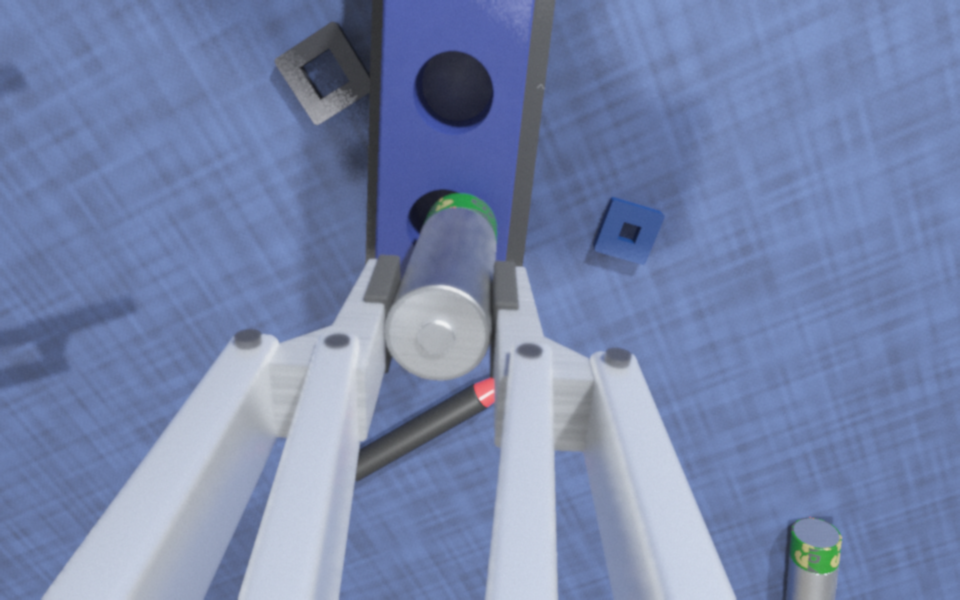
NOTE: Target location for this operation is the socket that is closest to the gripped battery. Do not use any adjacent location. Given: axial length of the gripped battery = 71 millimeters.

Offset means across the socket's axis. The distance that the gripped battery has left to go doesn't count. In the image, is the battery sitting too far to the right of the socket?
Yes

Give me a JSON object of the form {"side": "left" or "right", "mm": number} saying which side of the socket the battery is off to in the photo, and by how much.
{"side": "right", "mm": 5}

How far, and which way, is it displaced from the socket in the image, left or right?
5 mm right

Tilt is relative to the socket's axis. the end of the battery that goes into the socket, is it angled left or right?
right

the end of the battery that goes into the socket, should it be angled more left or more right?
left

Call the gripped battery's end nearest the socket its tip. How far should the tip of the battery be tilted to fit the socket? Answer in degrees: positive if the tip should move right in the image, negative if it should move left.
-2°

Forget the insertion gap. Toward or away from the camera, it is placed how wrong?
Too much toward the camera

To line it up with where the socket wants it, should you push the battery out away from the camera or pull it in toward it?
Push out

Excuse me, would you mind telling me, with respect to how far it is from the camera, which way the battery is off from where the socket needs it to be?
Too near the camera
